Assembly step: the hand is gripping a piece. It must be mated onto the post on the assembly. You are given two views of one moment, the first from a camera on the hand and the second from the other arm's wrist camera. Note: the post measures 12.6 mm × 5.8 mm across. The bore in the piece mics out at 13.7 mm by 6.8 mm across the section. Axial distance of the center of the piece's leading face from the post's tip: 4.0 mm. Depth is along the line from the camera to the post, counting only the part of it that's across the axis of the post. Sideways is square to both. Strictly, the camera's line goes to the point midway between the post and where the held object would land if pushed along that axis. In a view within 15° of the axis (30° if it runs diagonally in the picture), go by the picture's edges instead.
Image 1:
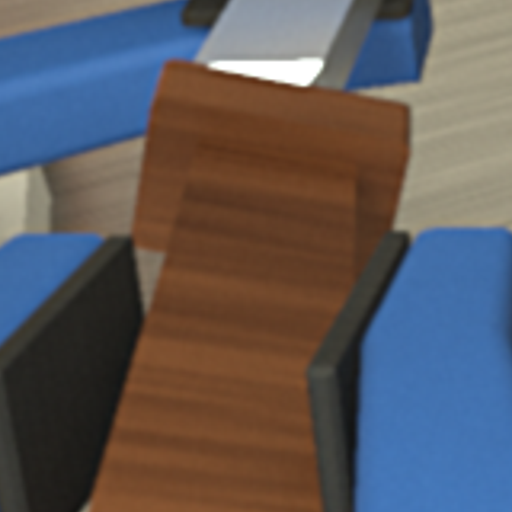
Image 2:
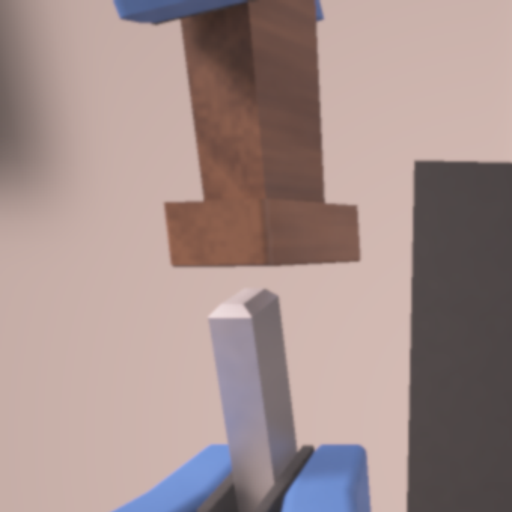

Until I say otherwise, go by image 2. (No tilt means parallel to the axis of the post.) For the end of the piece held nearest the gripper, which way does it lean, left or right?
right

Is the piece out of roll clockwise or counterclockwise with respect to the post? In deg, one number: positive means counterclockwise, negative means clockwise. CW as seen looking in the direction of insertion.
-18

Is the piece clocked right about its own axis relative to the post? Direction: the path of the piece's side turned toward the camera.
no

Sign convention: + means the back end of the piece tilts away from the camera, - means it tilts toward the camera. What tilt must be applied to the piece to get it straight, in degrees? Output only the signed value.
-9

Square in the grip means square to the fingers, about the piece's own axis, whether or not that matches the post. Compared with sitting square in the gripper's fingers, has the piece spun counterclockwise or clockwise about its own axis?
clockwise

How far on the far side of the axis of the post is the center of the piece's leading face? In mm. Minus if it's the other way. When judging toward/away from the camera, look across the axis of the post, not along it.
+0.8
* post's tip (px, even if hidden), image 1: (258, 97)
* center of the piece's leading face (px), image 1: (277, 152)
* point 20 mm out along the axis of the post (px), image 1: (200, 208)
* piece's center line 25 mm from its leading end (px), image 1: (253, 298)
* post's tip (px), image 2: (243, 295)
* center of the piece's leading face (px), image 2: (272, 264)
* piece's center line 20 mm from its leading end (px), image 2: (259, 112)
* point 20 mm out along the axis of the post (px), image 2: (222, 143)
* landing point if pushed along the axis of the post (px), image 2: (275, 292)
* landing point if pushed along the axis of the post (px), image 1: (287, 132)

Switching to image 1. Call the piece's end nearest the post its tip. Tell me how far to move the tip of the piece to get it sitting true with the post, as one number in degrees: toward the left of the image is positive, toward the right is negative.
-7°

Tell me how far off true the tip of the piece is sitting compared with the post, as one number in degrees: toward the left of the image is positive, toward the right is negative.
7°
